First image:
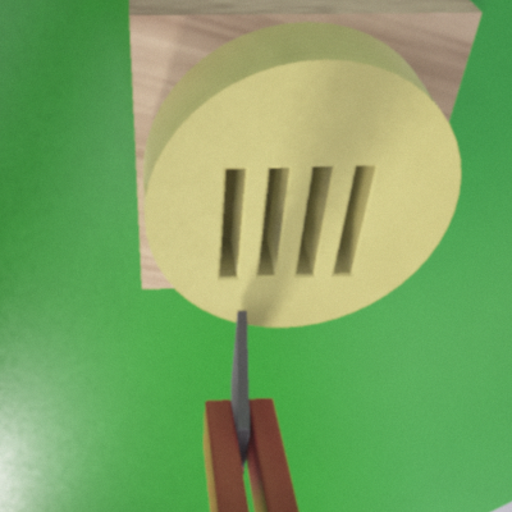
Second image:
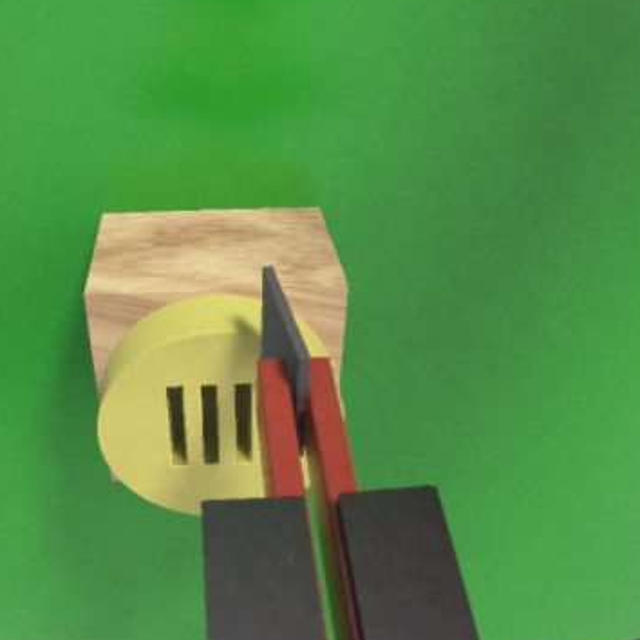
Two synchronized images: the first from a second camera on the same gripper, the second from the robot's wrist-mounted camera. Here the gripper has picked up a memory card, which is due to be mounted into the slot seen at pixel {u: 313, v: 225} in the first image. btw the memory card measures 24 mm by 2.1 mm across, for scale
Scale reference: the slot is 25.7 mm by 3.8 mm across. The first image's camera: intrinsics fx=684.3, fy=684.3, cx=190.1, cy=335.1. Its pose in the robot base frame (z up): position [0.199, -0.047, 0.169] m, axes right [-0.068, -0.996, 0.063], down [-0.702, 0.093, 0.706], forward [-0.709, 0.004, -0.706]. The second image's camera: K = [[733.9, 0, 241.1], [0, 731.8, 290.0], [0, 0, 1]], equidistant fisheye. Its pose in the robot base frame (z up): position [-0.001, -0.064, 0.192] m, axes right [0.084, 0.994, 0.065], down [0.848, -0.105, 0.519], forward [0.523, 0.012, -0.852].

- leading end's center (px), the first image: (238, 348)
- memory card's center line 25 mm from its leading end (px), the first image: (239, 437)
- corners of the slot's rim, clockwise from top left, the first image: (313, 167), (333, 167), (313, 275), (295, 276)
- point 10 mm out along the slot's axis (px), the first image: (323, 257)
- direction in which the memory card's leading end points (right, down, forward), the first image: [0.04, -0.70, 0.71]
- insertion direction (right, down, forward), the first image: [-0.06, -0.71, 0.71]
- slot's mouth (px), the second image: (210, 427)
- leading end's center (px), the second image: (266, 314)
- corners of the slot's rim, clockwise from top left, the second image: (200, 386), (216, 386), (219, 464), (204, 465)
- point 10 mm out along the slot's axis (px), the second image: (211, 456)
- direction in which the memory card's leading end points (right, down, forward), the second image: [-0.17, -0.51, 0.84]
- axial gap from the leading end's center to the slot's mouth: 1 mm
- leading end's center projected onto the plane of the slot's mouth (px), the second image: (265, 311)
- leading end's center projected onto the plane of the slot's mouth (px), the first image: (237, 344)
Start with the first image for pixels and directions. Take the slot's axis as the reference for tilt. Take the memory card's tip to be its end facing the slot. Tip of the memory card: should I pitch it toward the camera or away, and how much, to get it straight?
Toward, 2°
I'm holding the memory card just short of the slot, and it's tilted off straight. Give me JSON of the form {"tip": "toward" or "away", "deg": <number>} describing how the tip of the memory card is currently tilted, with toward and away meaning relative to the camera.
{"tip": "away", "deg": 2}
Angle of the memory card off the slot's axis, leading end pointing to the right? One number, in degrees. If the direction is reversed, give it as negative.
6
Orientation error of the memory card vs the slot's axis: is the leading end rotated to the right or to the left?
right
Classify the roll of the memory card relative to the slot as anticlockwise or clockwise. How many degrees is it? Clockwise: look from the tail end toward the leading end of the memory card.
0 degrees
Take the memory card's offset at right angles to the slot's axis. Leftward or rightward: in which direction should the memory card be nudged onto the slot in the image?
Rightward
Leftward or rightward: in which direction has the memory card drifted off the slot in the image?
Leftward
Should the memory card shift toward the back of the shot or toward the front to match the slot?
Toward the front
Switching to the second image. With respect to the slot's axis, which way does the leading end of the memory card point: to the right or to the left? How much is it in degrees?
left, 6 degrees
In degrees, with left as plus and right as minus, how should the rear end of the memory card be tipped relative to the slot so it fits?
+6°
